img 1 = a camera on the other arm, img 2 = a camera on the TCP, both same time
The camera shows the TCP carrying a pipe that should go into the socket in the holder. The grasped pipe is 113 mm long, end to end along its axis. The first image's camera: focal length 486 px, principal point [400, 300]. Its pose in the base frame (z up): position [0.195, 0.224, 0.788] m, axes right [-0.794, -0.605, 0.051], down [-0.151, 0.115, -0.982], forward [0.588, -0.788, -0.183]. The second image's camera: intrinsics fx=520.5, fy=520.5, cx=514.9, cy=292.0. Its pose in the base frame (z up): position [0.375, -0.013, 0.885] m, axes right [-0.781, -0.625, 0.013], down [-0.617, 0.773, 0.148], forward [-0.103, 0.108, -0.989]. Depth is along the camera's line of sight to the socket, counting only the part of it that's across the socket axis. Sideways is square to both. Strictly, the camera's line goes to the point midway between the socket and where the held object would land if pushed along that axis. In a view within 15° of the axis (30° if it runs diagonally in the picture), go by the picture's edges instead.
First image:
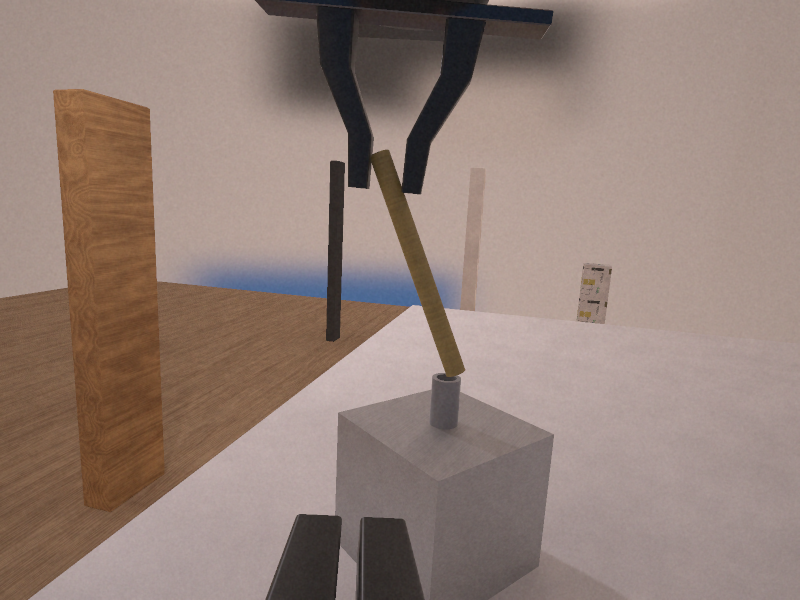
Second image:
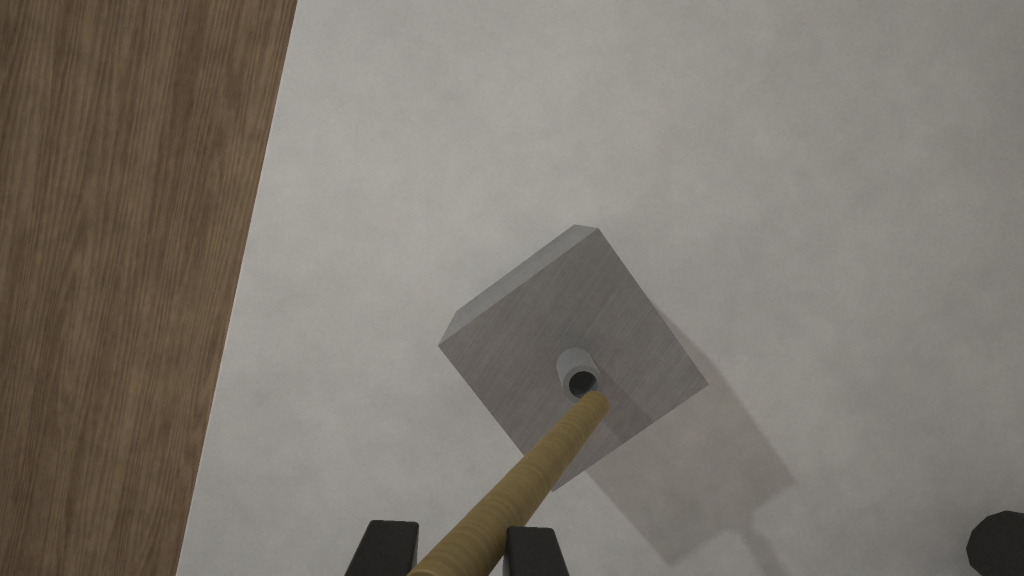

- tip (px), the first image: [455, 372]
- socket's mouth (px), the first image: [446, 377]
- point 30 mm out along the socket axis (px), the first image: [450, 320]
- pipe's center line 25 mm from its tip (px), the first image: [439, 326]
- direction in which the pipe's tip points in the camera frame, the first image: [0.33, 0.94, 0.11]
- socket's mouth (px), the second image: [583, 385]
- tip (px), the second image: [595, 404]
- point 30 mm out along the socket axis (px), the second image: [597, 417]
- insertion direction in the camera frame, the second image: [-0.01, -0.15, 0.99]
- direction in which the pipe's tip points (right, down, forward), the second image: [0.37, -0.07, 0.93]
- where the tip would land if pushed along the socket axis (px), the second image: [592, 400]
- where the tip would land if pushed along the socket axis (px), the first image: [455, 381]
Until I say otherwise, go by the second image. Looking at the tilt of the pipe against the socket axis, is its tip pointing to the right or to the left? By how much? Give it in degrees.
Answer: 18 degrees right
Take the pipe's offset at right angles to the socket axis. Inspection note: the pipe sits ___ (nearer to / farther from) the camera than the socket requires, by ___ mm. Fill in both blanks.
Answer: Farther from, 7 mm
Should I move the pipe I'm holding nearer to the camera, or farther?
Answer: I should move it nearer.
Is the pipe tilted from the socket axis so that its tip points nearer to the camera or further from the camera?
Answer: further
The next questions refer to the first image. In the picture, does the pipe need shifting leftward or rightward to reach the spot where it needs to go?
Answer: It needs shifting leftward.
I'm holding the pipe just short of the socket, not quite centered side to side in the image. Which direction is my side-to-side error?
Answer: Rightward.
